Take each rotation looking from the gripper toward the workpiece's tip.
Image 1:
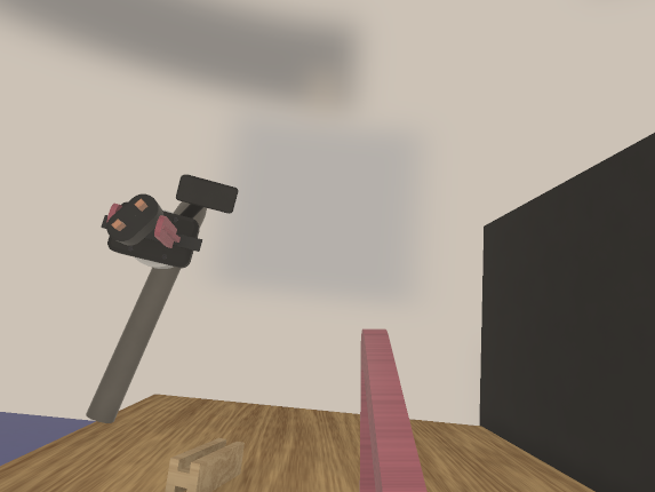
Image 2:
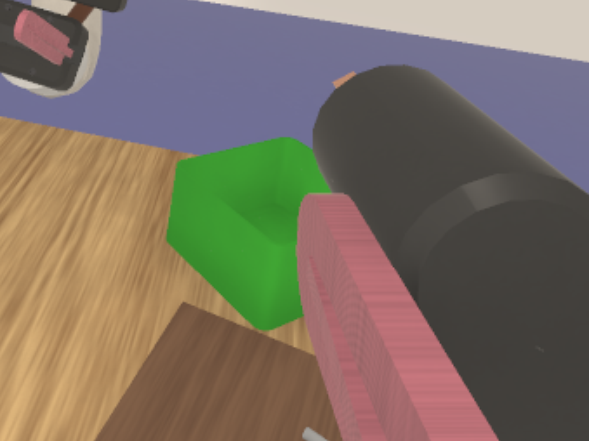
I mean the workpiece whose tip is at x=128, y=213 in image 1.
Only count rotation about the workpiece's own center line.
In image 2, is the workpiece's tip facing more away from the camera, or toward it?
away
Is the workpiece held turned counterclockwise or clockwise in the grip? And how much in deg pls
counterclockwise, 30°
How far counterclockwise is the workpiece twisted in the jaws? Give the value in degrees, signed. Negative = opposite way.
30
